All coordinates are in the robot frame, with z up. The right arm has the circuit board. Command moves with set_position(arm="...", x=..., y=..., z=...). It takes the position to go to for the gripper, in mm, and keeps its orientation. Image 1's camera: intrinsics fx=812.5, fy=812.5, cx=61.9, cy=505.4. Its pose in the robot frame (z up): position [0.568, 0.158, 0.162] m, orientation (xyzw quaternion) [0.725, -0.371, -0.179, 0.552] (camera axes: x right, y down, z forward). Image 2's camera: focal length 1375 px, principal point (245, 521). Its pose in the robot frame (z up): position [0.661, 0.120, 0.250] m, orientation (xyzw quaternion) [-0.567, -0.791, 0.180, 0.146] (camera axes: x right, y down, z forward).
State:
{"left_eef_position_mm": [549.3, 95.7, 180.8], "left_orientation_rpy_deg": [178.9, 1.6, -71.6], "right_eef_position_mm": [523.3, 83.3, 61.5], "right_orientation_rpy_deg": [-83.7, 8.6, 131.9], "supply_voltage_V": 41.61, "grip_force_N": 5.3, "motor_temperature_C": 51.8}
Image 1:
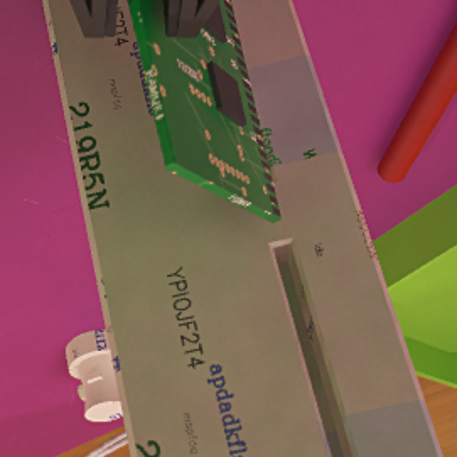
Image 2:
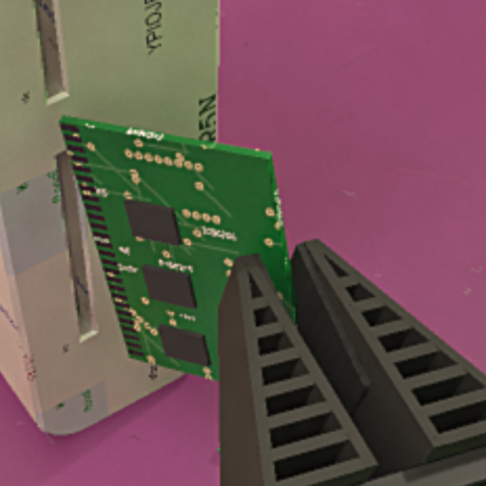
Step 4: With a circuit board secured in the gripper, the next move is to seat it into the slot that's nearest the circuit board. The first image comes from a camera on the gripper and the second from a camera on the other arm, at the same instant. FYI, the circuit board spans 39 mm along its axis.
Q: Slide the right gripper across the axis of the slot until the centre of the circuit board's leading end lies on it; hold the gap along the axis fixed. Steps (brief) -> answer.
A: Now at [523.3, 83.3, 61.5]
Move by [0.2, -0.2, -10.8]
x: 523.3 + 0.2 = 523.5
y: 83.3 - 0.2 = 83.1
z: 61.5 - 10.8 = 50.7
Answer: set_position(arm="right", x=523.5, y=83.1, z=50.7)

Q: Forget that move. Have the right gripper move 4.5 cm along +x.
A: set_position(arm="right", x=568.3, y=83.3, z=61.5)
